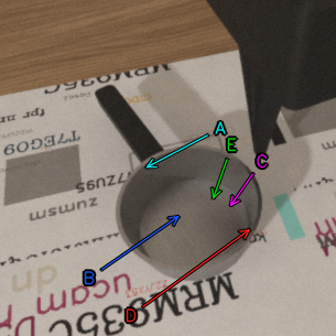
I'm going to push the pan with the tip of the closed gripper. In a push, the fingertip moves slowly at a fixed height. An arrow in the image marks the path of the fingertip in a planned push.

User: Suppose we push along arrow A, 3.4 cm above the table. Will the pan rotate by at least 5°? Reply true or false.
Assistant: true
